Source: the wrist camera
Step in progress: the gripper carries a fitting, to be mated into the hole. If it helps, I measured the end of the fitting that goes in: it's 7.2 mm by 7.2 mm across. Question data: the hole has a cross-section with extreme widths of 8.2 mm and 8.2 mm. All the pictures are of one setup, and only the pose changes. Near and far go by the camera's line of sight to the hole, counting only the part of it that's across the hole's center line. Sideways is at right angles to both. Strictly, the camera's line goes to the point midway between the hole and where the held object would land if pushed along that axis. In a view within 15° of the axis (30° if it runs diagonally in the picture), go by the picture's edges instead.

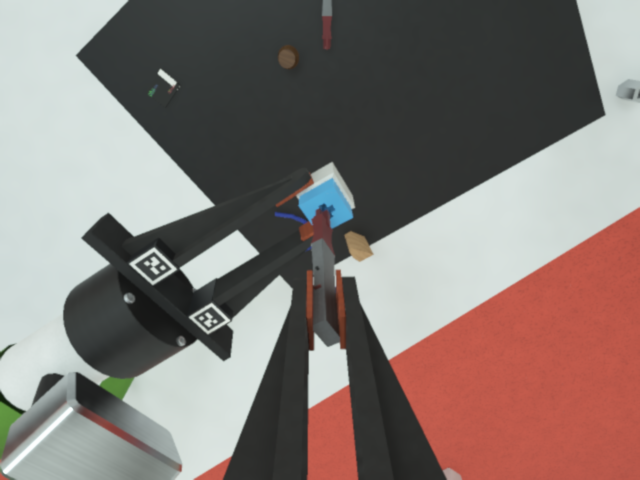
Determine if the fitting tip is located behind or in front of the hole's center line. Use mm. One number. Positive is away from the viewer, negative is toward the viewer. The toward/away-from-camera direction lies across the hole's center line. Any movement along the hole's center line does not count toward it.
1.1

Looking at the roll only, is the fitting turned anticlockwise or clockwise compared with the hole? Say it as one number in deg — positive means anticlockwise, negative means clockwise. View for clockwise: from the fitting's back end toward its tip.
-1
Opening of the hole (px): (326, 211)

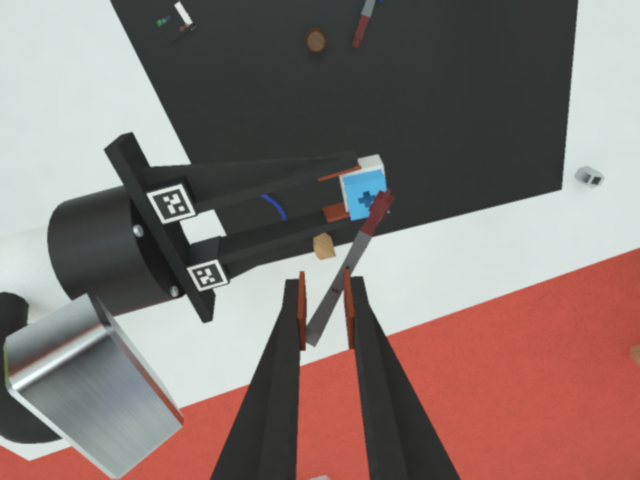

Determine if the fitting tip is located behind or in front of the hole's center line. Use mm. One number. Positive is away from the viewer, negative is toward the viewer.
-4.5

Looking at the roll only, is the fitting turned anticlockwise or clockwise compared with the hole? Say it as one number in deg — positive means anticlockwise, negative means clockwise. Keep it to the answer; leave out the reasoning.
-28
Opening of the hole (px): (367, 199)

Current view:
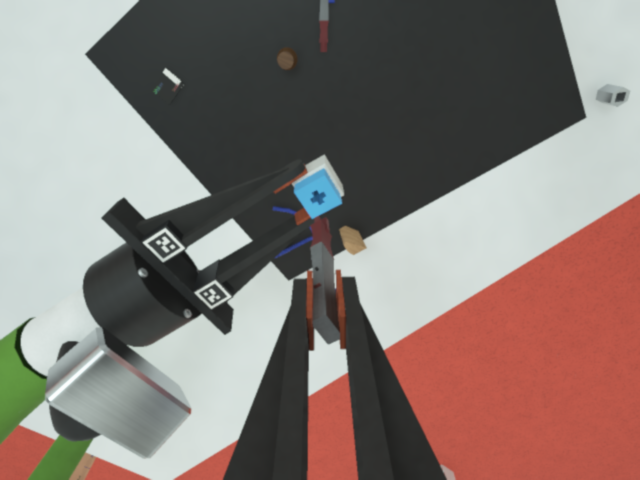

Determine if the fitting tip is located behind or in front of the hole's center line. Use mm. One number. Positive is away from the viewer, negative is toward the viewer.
1.2

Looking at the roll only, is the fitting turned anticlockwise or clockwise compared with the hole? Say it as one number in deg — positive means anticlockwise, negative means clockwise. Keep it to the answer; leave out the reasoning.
1
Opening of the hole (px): (318, 197)

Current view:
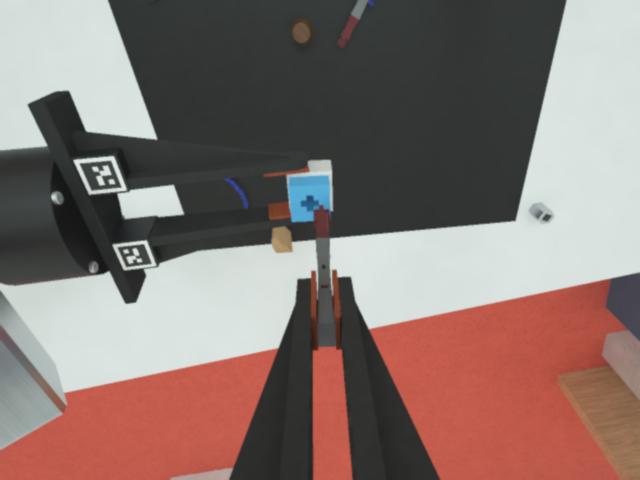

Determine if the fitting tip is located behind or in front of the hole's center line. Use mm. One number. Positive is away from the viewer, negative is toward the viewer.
3.2

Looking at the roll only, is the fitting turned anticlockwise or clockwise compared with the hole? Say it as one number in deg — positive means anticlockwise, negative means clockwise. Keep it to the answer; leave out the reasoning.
0
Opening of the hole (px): (310, 203)

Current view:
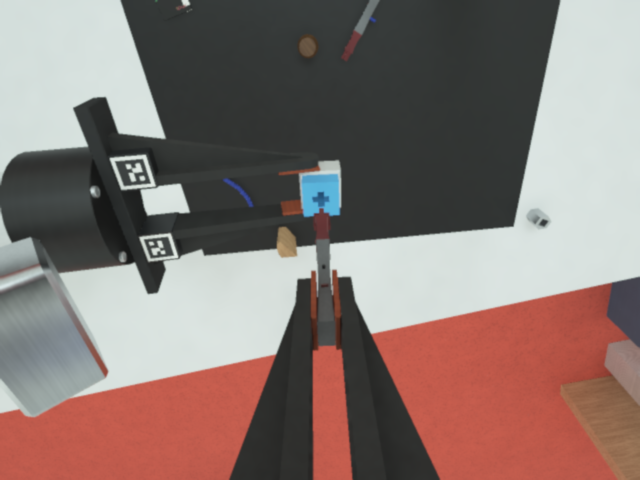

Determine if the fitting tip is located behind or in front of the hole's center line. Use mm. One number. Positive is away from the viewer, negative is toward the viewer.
0.0

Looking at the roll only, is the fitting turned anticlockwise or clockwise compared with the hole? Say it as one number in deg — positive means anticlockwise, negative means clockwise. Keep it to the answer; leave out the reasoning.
0
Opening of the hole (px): (321, 199)

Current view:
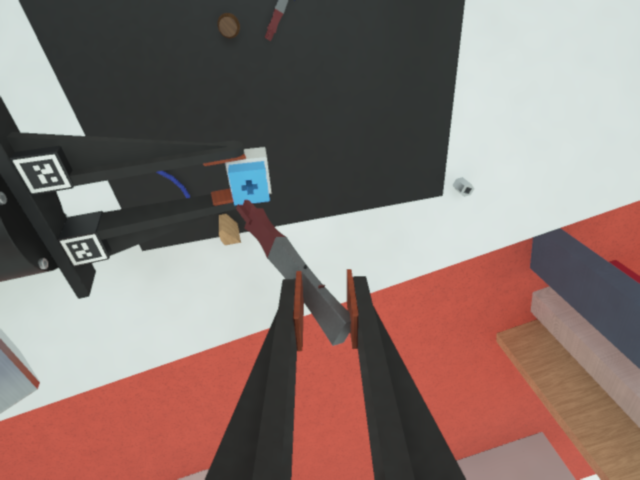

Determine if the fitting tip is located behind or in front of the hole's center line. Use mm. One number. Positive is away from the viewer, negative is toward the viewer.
-6.7

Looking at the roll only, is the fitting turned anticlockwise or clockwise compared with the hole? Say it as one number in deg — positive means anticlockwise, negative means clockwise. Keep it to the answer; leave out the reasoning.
-25
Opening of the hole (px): (249, 187)

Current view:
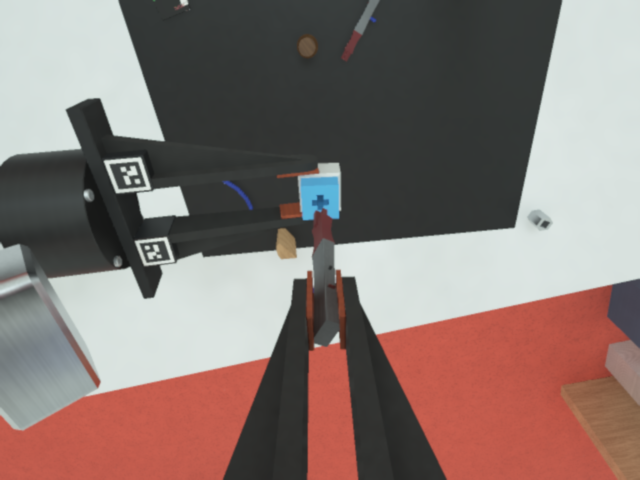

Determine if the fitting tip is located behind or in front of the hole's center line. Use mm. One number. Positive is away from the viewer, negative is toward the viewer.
0.3

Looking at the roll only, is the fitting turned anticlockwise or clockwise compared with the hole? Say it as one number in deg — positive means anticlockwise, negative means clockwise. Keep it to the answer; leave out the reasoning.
-28
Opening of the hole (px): (320, 202)

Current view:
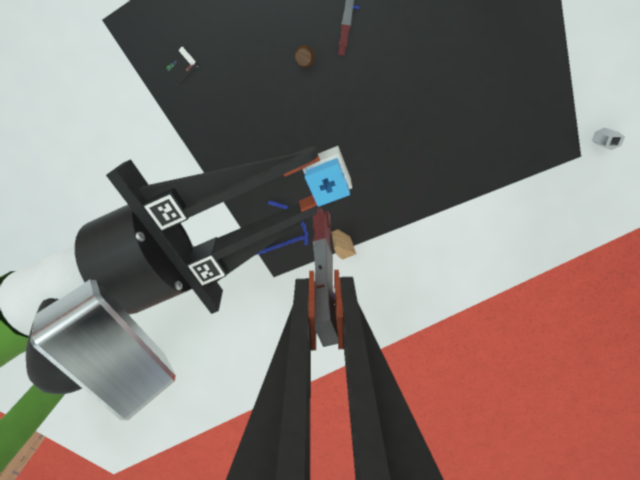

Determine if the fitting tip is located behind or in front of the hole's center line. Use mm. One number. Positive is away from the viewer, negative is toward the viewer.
2.7

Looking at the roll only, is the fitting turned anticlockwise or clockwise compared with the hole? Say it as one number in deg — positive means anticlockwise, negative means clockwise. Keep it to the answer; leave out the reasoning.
-5
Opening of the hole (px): (327, 186)
